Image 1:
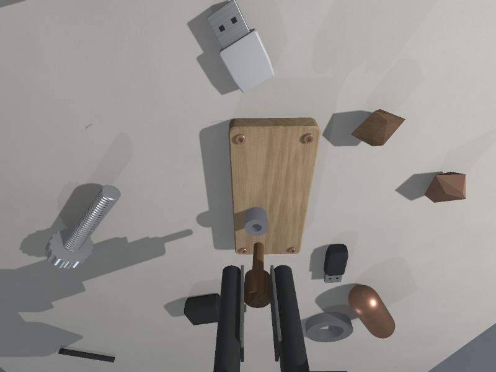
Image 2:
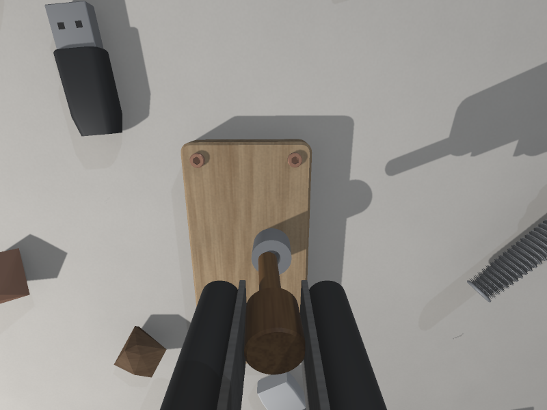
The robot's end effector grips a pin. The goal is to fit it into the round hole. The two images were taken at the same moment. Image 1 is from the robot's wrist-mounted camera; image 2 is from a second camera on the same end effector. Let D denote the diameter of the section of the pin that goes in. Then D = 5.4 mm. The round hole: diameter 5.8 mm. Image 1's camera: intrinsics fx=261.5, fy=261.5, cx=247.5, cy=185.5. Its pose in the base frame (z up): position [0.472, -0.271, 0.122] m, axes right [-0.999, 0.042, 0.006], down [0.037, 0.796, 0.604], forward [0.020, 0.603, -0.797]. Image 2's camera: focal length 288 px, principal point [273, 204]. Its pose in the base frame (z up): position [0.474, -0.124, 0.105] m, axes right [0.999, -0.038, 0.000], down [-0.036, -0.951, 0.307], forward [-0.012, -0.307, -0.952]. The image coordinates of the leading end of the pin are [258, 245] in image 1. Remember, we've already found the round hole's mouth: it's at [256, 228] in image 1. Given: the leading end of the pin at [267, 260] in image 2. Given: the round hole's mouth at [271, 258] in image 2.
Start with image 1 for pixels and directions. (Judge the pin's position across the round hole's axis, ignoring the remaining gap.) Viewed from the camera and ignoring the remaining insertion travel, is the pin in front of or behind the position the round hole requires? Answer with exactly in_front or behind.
behind

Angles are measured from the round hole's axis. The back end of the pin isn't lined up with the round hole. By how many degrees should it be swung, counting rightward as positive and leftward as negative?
+4°

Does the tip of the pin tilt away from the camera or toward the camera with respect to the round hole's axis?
Away

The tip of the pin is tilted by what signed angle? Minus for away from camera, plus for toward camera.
-5°
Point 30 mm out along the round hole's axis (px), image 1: [258, 277]
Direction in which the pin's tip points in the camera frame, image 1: [0.06, -0.54, 0.84]
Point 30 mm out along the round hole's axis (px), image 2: [270, 324]
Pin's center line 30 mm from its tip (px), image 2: [275, 348]
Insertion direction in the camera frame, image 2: [0.00, -0.31, 0.95]
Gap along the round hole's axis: 8.8 mm
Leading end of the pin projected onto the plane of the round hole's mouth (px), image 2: [268, 246]
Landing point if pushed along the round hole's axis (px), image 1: [258, 233]
